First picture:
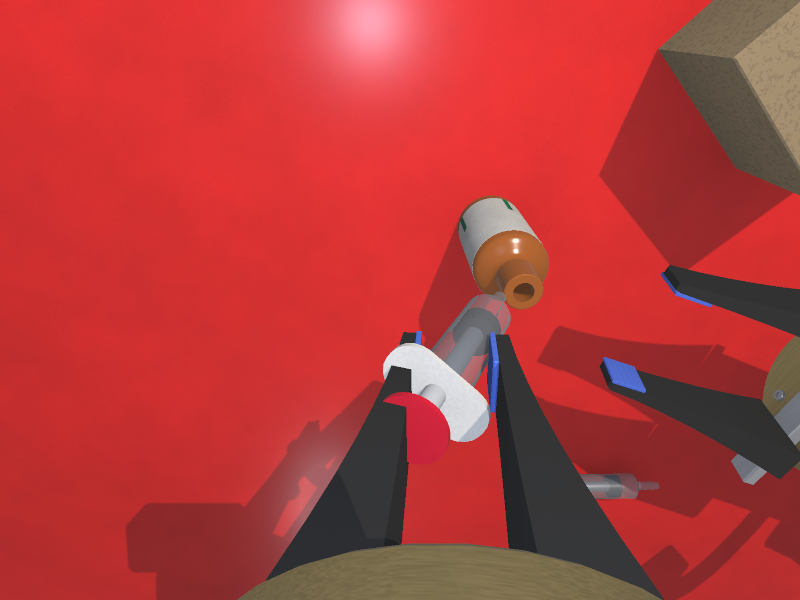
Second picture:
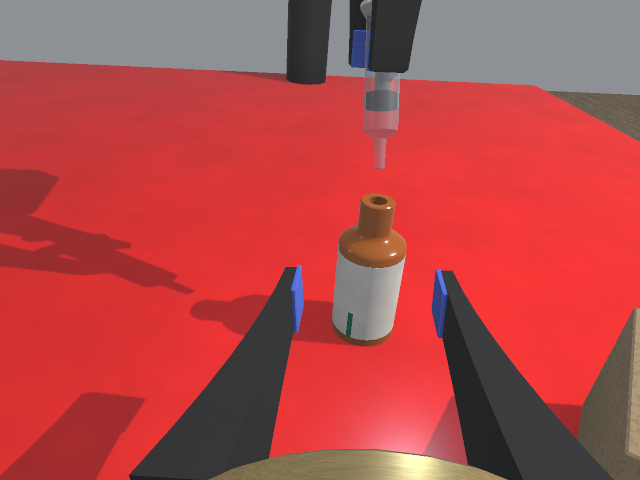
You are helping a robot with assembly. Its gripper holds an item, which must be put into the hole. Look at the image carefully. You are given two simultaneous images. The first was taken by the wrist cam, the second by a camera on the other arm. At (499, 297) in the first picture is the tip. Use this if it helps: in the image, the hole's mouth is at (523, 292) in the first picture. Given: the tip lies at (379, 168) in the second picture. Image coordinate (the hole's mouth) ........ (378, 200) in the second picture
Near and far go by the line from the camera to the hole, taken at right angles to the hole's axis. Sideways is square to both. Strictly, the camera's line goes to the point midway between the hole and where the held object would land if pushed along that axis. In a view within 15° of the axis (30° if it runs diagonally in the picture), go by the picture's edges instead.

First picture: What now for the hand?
Swing the item's rear end 20.6° to the right and 16.6° away from the viewer, pivoting on its tip. Shift the item 8.0 mm to the right and 7.8 mm away from the viewer. Then push it straight in.
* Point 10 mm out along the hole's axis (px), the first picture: (530, 306)
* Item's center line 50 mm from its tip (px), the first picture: (452, 367)
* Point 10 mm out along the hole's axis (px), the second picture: (381, 178)
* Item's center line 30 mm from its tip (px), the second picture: (381, 95)
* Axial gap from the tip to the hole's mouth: 9.3 mm
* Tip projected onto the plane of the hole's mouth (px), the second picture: (376, 189)
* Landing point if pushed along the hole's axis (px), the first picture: (494, 284)
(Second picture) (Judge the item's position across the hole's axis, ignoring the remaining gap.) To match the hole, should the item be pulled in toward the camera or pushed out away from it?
Pulled in
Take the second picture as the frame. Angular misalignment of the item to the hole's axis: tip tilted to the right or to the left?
Right
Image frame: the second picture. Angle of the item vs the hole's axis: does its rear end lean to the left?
Yes
